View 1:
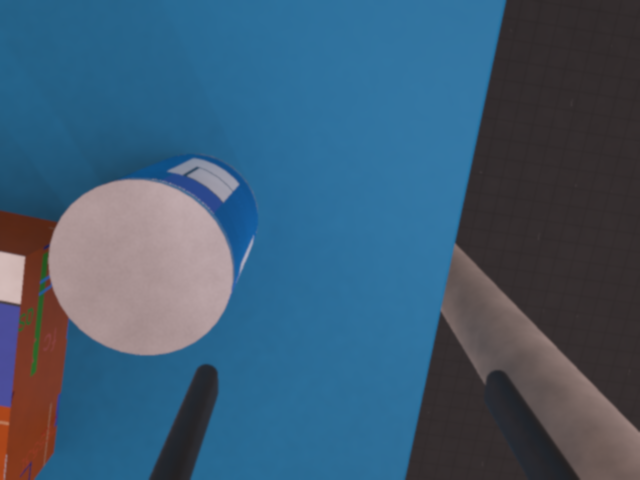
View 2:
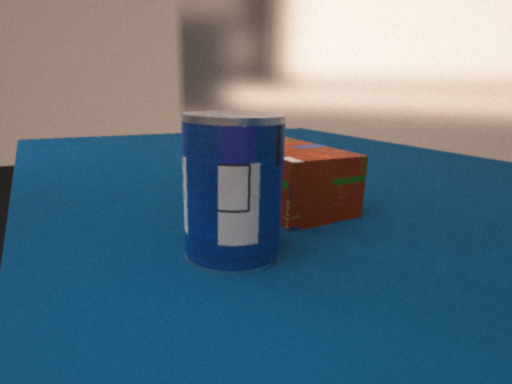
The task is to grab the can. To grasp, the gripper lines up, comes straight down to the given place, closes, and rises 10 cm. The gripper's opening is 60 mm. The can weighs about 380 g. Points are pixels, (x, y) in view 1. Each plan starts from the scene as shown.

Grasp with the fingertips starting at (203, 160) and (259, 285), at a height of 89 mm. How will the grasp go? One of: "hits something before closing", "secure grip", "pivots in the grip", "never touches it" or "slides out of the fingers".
slides out of the fingers

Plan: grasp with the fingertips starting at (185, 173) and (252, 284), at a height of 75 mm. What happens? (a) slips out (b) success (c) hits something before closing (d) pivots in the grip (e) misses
c
